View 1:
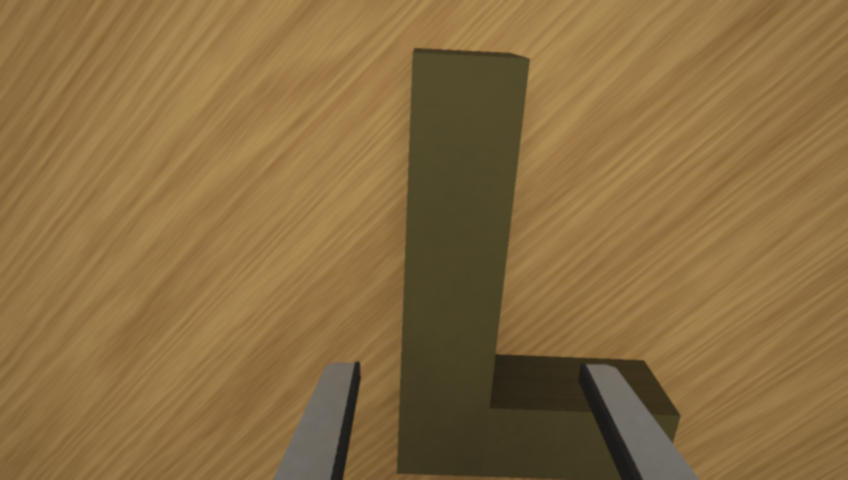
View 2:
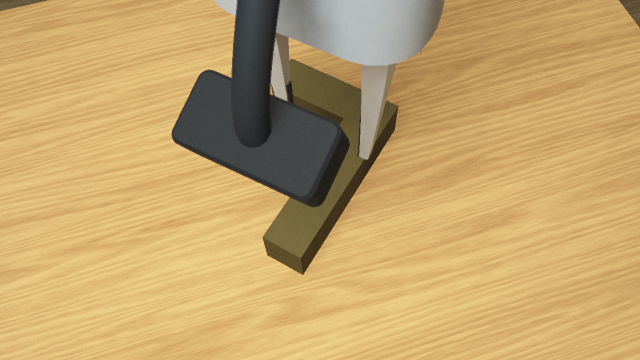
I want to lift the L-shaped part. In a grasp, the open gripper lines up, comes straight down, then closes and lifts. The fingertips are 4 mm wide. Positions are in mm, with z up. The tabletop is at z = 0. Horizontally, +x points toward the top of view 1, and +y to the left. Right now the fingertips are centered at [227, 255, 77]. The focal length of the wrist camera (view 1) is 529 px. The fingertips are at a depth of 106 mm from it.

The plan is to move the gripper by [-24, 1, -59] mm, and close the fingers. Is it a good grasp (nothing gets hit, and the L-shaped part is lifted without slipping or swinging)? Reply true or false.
true

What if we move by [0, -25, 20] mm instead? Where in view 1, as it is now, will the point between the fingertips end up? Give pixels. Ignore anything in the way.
[632, 445]

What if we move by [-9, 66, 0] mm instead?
[152, 408]
